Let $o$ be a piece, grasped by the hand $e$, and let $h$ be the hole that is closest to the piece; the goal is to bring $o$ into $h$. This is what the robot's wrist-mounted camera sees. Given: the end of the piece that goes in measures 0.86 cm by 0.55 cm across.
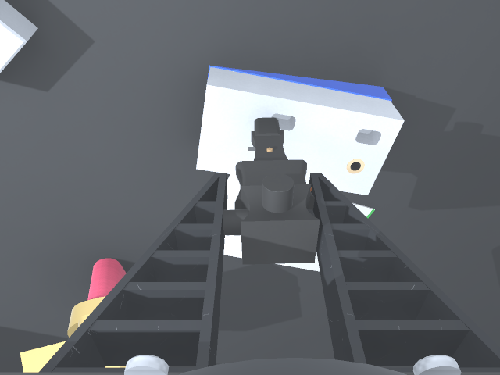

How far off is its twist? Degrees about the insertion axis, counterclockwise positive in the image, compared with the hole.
+12

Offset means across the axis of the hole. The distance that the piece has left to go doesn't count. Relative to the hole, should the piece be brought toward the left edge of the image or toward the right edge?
It should be brought toward the right edge.

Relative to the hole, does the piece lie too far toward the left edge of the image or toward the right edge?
It lies too far toward the left edge.

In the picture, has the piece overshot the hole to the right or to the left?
It has overshot to the left.
